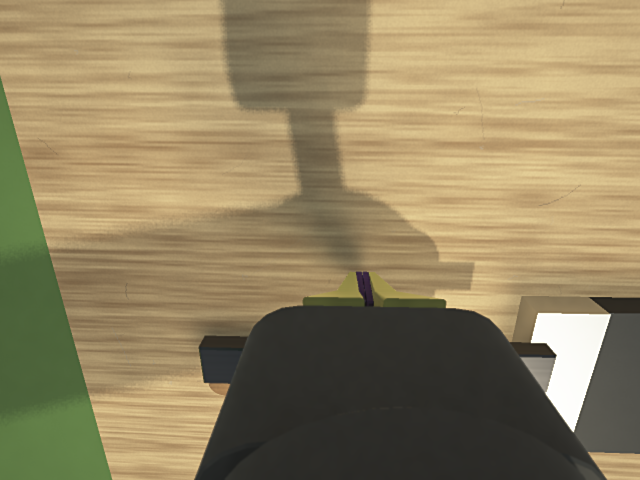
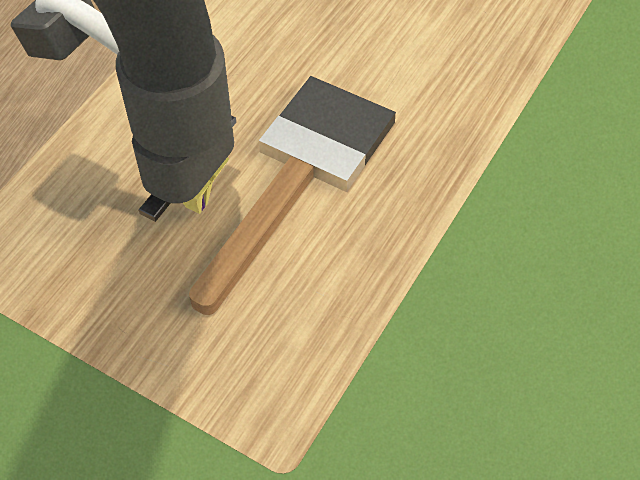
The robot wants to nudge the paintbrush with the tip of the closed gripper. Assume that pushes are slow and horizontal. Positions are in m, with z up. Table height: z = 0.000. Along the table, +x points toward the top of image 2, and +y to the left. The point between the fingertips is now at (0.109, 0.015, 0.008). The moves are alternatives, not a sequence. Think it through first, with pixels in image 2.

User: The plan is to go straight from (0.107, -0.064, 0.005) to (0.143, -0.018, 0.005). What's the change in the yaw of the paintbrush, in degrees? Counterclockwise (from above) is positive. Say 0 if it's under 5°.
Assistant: Center of mass: (303, 165)
Path: (315, 211) to (248, 167)
Looking along the push, its line passes 0.024 m left of the center of mass.
Pushing on the left turns it clockwise.
Answer: -31

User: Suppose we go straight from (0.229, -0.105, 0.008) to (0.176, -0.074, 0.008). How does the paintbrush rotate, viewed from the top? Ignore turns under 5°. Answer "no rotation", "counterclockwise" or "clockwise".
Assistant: Center of mass: (303, 165)
Path: (370, 72) to (329, 128)
The line of the push goes through the center of mass.
That leaves almost no lever to turn it.
Answer: no rotation

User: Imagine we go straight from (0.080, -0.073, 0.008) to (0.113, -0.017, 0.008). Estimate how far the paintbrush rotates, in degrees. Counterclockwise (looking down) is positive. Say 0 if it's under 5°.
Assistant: Center of mass: (303, 165)
Path: (329, 241) to (244, 200)
Looking along the push, its line passes 0.046 m left of the center of mass.
Pushing on the left turns it clockwise.
Answer: -20

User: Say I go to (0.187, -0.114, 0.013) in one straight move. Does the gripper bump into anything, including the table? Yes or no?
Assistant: Path of the gripper's tip: (196, 206) to (385, 112)
Height above the table: 0.008 m to 0.013 m
After 0.059 m, a finger hits the paintbrush at (283, 166).
Answer: Yes

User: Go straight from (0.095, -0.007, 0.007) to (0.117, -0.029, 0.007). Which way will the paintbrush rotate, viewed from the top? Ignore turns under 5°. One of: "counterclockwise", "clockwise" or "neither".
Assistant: Center of mass: (303, 165)
Path: (228, 223) to (263, 195)
The line of the push goes through the center of mass.
That leaves almost no lever to turn it.
Answer: neither
